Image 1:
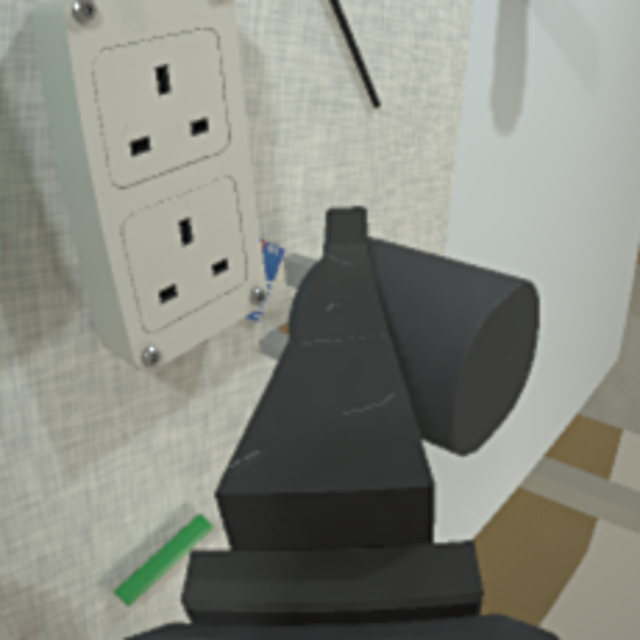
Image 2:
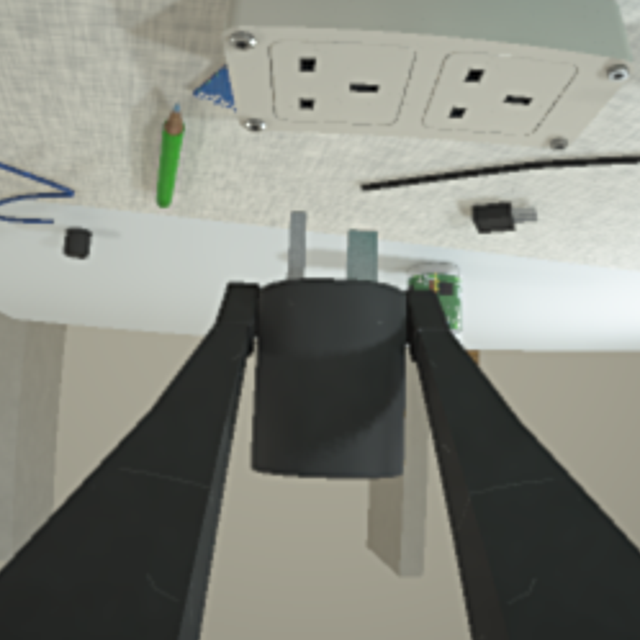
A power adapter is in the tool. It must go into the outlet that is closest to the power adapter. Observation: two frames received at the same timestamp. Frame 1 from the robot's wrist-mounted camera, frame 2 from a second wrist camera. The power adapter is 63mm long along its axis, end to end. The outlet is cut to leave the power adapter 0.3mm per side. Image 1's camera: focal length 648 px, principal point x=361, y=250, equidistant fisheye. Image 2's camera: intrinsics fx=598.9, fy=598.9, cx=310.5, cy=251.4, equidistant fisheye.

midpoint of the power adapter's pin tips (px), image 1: x=291, y=293
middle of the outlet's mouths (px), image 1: x=190, y=253
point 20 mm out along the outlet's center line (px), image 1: x=230, y=269
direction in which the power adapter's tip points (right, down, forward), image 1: [-0.78, -0.23, 0.58]
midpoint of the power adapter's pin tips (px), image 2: x=334, y=230
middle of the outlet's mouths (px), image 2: x=338, y=86
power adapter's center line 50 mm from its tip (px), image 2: x=328, y=420
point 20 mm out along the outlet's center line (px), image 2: x=337, y=146
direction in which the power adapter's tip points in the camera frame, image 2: [0.04, -0.96, 0.29]
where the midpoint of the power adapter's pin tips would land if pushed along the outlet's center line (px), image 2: x=338, y=86
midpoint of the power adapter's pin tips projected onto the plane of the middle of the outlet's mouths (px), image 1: x=189, y=254
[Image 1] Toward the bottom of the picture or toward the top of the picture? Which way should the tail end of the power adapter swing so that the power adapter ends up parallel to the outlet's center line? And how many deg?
0°
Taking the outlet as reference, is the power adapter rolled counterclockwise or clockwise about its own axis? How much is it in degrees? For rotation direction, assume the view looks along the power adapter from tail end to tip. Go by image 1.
0°
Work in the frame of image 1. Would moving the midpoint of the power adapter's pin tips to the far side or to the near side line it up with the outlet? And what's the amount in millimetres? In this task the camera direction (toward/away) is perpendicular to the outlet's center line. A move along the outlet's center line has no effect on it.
near side, 0.1 mm
